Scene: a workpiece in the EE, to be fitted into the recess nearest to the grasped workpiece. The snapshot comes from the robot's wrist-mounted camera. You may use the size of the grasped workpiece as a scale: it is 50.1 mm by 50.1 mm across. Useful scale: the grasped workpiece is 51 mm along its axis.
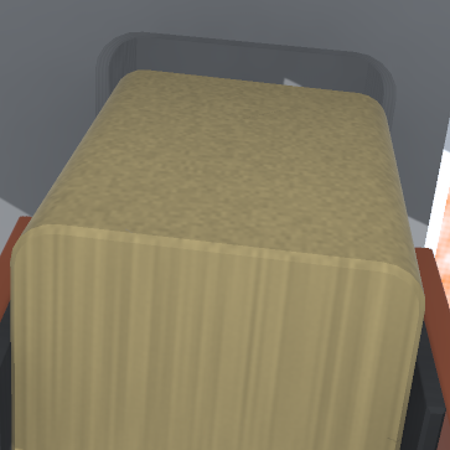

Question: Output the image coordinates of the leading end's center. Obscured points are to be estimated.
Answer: (241, 201)
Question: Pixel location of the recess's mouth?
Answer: (238, 172)
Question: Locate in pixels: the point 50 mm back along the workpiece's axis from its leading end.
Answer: (205, 409)
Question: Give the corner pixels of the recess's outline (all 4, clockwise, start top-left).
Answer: (106, 38), (390, 65), (354, 291), (104, 266)
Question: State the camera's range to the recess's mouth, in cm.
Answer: 15.2 cm
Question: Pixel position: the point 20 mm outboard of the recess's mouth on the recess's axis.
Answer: (228, 239)
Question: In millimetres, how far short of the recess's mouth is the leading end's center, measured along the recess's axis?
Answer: 4.8 mm
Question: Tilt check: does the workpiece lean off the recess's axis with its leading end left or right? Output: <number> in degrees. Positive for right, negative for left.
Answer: +1
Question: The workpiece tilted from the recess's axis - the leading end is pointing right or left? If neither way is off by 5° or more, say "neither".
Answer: neither
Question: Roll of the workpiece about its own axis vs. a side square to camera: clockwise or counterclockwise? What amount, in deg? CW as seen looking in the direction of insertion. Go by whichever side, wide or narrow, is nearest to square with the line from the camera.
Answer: Counterclockwise, 4°
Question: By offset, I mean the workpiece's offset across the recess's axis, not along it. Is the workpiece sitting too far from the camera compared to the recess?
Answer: Yes
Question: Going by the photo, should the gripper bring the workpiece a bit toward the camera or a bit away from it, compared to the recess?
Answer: A bit toward the camera, 3.0 mm.
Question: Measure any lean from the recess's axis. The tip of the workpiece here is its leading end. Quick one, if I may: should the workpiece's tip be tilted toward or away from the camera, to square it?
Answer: Toward
